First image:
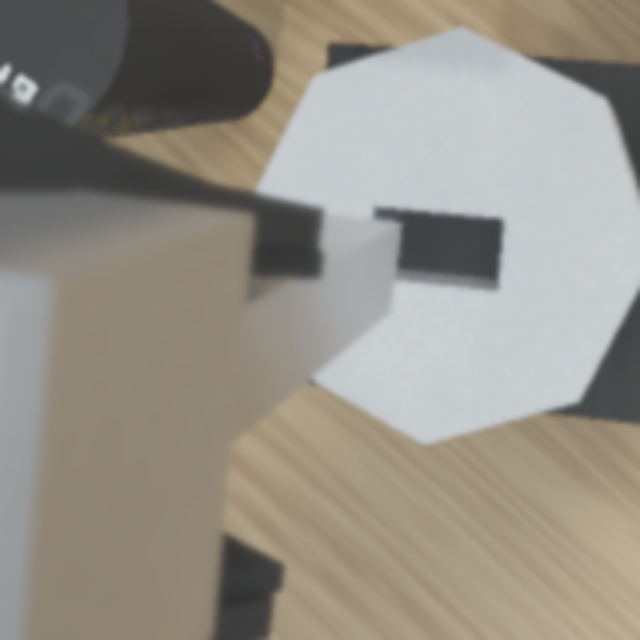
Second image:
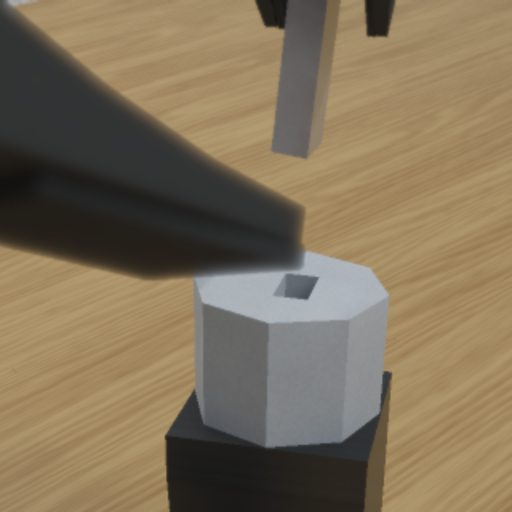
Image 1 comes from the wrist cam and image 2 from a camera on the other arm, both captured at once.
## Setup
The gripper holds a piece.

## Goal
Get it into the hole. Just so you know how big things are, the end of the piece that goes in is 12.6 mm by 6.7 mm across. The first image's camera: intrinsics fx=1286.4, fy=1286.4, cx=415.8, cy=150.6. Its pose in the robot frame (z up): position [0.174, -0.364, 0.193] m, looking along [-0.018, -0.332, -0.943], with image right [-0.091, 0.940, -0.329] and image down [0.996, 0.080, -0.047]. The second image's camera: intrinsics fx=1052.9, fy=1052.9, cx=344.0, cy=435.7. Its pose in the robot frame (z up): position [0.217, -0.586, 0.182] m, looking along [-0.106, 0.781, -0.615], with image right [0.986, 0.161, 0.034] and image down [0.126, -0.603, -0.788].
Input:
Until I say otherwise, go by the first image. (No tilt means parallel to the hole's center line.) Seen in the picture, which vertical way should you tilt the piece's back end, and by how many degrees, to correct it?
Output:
Up, 5°
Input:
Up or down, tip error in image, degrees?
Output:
Up 5°
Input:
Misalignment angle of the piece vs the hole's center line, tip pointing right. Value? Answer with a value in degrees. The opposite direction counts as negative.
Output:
0
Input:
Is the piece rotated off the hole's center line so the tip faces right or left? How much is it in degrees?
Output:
0 deg
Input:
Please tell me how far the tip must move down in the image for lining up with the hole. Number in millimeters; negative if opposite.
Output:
0
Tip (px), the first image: (314, 256)
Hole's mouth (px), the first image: (435, 248)
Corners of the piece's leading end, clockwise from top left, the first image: (239, 201), (401, 223), (391, 312), (230, 288)
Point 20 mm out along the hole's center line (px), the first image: (393, 258)
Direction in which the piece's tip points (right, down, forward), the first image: [0.19, -0.05, 0.98]
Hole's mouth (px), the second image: (296, 286)
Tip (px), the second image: (297, 147)
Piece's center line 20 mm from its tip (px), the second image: (310, 34)
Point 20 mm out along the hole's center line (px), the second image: (300, 188)
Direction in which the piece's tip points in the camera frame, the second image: [-0.14, 0.85, 0.50]
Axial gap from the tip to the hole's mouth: 29 mm
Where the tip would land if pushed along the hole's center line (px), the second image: (291, 293)
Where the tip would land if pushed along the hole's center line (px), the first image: (393, 242)
